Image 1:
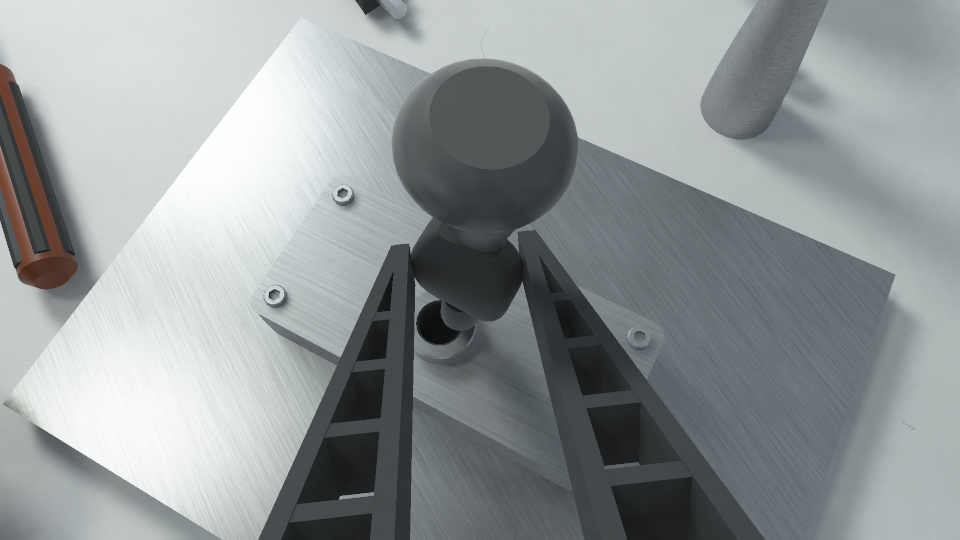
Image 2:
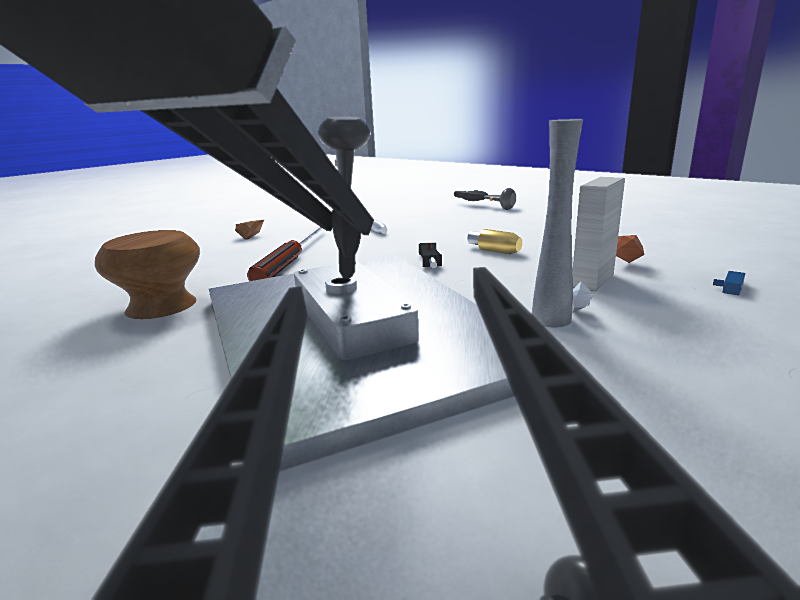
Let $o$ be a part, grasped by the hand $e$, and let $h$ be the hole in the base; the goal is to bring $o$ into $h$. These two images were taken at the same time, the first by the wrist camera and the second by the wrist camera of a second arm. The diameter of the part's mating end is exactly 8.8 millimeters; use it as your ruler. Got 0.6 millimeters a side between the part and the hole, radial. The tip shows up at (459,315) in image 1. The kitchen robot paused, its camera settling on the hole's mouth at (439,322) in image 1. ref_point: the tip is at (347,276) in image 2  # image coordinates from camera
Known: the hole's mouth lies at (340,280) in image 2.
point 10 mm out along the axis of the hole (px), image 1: (436,308)
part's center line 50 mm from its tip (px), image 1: (474,220)
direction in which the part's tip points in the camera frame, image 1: [-0.07, 0.37, 0.93]
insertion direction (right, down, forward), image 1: [0.02, 0.37, 0.93]
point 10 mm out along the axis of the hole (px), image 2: (339,263)
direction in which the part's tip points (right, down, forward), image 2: [-0.02, 0.90, 0.43]
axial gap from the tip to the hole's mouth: 0.0032 m
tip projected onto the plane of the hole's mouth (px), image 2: (347,281)
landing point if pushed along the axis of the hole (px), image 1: (460,320)

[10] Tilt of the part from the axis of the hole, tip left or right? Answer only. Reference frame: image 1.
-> left

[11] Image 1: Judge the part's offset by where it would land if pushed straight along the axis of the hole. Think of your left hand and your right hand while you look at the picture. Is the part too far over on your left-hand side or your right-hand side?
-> It's too far over on the right-hand side.

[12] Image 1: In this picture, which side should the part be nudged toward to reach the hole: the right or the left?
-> It should be nudged toward the left.

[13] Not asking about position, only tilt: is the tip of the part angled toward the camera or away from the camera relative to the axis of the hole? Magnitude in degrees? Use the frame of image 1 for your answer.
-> away, 1.4°

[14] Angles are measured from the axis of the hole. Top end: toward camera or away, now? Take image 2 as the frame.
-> toward

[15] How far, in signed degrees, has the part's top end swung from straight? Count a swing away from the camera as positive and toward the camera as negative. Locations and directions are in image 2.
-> -4.1°
